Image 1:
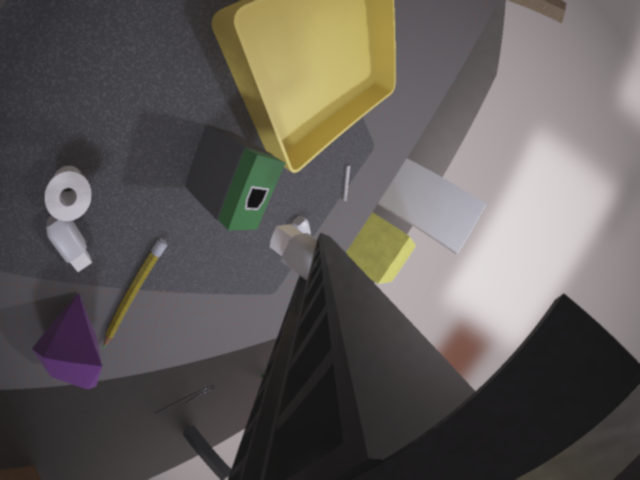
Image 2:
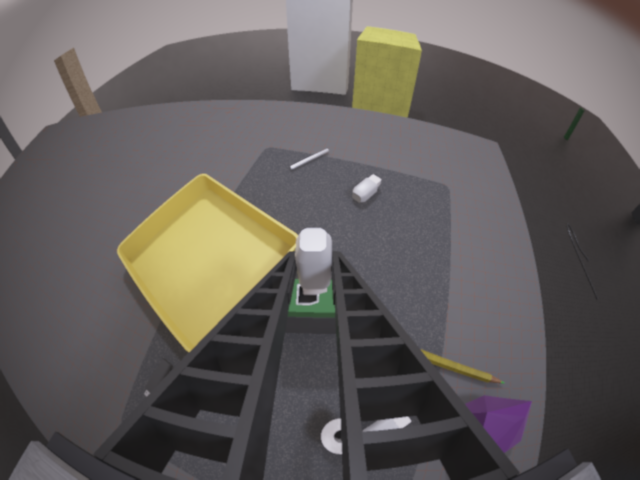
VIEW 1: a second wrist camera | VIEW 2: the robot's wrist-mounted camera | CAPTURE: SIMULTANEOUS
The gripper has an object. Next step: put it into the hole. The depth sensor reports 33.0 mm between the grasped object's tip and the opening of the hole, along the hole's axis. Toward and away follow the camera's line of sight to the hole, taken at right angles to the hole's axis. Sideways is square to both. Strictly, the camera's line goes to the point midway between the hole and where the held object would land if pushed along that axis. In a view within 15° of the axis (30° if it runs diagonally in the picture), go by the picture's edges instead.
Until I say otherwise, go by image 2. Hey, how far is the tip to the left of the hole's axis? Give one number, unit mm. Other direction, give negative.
-5.7
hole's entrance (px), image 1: (256, 198)
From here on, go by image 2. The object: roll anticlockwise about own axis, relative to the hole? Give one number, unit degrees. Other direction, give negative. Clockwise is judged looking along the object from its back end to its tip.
1
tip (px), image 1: (278, 235)
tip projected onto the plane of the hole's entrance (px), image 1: (245, 207)
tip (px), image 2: (315, 284)
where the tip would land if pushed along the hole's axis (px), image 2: (316, 302)
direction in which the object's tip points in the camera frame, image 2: [0.00, 0.65, 0.76]
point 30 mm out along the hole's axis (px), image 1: (286, 222)
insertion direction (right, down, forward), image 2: [0.00, 0.56, 0.83]
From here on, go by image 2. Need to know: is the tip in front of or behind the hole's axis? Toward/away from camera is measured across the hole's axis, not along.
in front
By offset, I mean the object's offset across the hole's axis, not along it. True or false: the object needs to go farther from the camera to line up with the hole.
True
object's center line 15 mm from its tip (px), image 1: (299, 249)
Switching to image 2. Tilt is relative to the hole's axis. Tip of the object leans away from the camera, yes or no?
No
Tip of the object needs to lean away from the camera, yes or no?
Yes
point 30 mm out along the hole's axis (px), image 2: (305, 277)
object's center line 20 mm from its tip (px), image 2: (314, 266)
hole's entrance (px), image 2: (307, 294)
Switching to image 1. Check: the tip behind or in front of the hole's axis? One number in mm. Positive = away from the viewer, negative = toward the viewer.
-3.0
